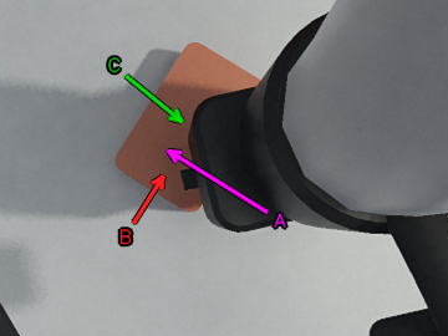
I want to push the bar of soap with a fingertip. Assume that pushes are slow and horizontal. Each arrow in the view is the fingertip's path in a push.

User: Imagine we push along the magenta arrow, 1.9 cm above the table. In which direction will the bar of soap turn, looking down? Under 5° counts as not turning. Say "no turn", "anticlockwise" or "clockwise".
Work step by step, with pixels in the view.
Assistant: The push goes from [266, 211] to [169, 151].
In the view, it goes mostly left.
The center of mass is at [191, 129].
The push's line passes below the center of mass.
Pushing left, below the center of mass, turns it clockwise.
Answer: clockwise
